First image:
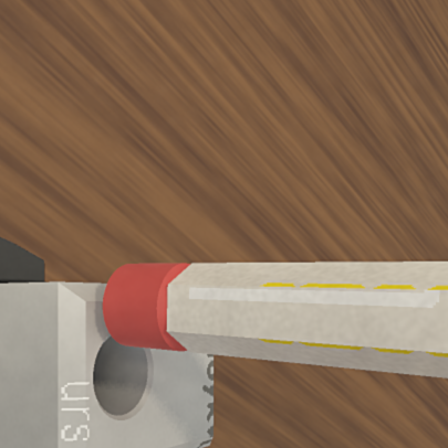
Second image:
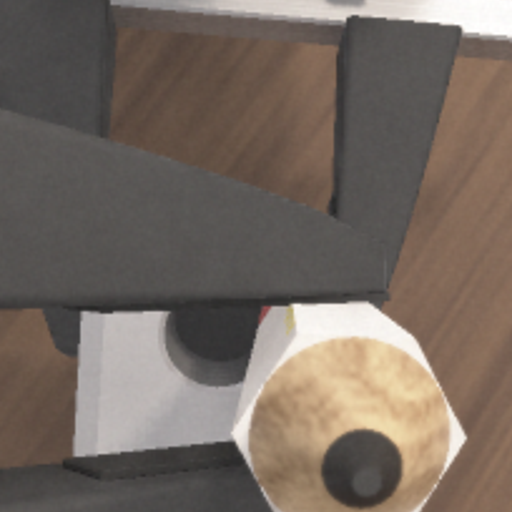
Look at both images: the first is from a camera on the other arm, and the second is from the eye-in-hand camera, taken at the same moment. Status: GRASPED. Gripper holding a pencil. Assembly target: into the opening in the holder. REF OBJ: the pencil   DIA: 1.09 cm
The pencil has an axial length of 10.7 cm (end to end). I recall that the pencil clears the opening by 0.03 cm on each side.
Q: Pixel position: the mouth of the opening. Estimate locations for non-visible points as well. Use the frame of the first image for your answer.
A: (124, 373)
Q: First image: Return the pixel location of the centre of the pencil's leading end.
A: (125, 304)
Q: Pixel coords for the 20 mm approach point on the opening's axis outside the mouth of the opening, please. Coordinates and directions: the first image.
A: (253, 385)
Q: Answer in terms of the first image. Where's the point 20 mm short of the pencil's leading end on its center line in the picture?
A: (257, 310)
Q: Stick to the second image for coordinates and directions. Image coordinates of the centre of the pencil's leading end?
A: (311, 323)
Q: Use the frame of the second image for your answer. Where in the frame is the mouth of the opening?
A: (219, 334)
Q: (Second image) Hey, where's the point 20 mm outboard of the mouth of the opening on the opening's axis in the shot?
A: (218, 350)
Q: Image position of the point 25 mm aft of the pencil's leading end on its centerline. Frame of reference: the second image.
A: (317, 339)
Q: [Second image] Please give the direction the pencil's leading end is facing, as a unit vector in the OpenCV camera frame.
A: [-0.24, 0.00, 0.97]
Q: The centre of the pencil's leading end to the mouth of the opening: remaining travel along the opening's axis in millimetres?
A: 1.5 mm
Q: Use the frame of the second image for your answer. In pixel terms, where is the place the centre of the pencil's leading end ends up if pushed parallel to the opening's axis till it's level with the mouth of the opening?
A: (311, 322)
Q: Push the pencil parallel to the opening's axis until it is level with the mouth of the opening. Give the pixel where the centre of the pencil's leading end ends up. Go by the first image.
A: (116, 304)
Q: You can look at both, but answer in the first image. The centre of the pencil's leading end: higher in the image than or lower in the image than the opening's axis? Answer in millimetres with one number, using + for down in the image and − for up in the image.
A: -9.3
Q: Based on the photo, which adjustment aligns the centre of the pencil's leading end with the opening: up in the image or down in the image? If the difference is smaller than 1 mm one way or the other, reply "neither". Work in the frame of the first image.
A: Down
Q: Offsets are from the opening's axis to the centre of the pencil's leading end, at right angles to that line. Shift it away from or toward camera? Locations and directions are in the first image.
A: Away
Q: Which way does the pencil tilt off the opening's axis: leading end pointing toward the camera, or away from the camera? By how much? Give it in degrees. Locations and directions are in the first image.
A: 0°
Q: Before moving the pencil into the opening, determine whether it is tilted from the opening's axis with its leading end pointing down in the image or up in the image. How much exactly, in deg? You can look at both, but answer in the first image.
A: 2° up
